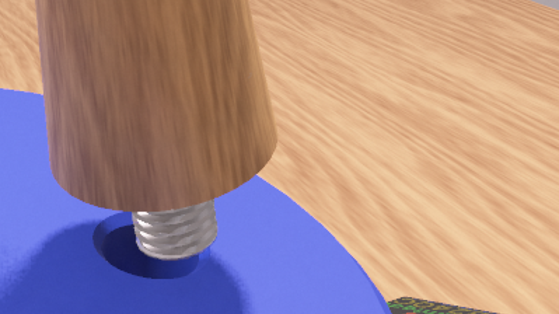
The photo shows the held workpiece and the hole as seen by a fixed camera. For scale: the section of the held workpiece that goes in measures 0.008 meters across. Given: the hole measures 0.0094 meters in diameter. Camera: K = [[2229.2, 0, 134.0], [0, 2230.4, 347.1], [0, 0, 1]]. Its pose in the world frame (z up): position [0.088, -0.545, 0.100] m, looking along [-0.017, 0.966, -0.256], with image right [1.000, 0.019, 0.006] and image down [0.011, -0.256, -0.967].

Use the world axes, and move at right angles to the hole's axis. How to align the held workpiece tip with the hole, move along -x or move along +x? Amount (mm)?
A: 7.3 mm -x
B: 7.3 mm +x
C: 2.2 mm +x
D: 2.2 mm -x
D
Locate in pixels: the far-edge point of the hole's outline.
(156, 216)
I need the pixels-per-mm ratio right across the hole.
10.5
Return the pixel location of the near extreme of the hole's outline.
(146, 272)
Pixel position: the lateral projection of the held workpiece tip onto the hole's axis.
(154, 229)
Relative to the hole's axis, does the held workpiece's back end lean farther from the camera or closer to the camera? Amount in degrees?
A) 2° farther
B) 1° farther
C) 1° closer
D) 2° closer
D
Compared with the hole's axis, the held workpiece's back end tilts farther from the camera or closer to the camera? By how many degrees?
2° closer
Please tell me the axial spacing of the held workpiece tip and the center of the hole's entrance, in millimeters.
1.7
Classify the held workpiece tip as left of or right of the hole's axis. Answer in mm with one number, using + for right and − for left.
2.3
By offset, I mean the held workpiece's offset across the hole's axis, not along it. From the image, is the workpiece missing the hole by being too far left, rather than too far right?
No
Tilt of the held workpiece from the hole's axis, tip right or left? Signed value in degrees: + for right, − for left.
15
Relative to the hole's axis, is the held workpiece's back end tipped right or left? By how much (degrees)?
15° left
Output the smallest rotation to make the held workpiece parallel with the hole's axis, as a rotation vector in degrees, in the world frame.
[-1, 14, 6]
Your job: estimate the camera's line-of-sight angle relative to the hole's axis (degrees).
56
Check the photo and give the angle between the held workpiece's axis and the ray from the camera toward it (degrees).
55
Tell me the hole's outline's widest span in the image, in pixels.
99
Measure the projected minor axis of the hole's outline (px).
56
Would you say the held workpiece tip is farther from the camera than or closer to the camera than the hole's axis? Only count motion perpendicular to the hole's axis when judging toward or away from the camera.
closer
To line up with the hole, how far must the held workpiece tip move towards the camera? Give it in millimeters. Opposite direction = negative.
-0.8
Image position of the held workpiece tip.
(177, 237)
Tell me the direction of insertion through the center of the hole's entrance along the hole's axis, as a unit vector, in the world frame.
[-0.13, 0.38, -0.92]
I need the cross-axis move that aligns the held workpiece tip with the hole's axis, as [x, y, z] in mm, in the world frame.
[-2.2, 0.8, 0.6]
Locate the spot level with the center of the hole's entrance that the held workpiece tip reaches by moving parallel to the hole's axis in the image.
(175, 252)
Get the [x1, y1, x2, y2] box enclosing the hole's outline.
[103, 215, 200, 273]
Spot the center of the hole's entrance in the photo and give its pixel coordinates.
(151, 244)
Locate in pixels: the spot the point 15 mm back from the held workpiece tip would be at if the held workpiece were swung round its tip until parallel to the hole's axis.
(201, 101)
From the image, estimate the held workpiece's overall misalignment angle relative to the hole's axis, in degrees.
15
